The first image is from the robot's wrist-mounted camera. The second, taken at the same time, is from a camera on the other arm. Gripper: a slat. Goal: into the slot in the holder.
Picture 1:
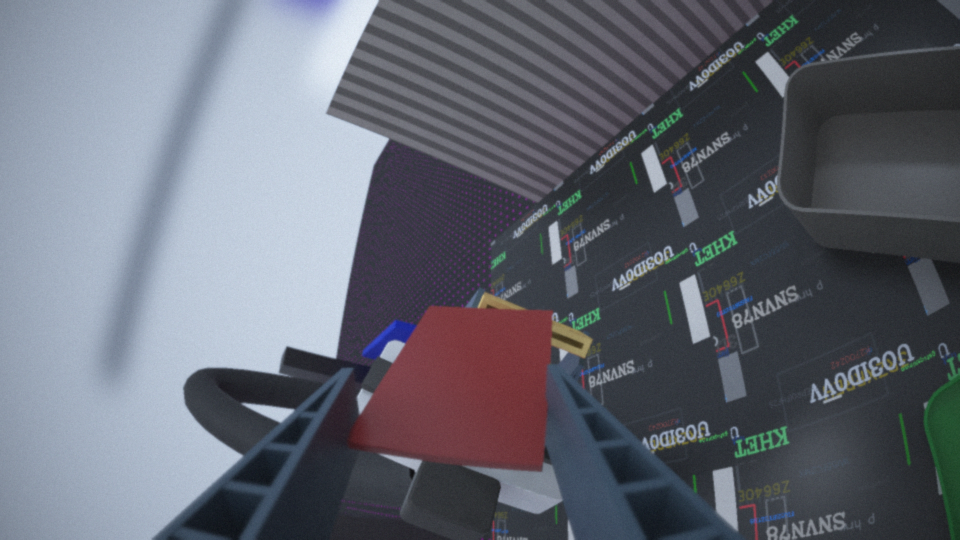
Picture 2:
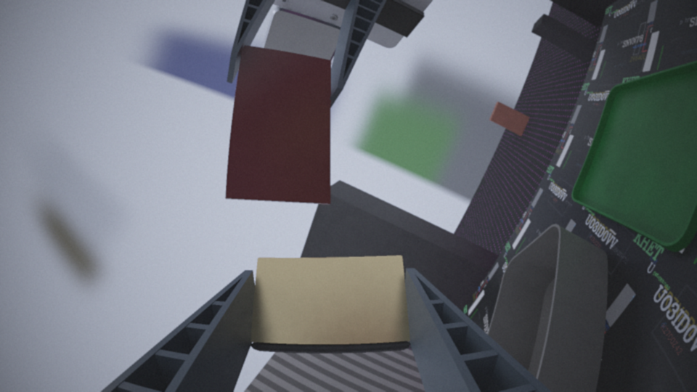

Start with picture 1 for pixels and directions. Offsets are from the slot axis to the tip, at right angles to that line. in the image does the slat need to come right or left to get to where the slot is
right
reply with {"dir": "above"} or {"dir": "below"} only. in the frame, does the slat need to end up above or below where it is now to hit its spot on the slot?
{"dir": "below"}
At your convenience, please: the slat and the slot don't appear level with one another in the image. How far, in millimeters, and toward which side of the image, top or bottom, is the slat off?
Toward the top, 7.8 mm
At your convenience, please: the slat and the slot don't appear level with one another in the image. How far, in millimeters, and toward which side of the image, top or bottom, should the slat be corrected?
Toward the bottom, 7.8 mm
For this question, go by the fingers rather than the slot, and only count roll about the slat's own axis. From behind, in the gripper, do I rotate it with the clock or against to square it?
with
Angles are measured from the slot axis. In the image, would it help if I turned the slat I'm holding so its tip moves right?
No
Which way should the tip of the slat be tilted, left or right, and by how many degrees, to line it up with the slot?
Left, 9 degrees
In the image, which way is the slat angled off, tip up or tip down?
Tip up
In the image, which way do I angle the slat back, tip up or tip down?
Tip down
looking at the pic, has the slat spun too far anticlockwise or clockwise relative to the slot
anticlockwise
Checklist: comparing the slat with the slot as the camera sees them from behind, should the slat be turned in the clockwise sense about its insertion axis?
Yes
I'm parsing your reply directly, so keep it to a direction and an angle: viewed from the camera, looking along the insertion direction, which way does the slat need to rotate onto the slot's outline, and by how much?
clockwise 23°
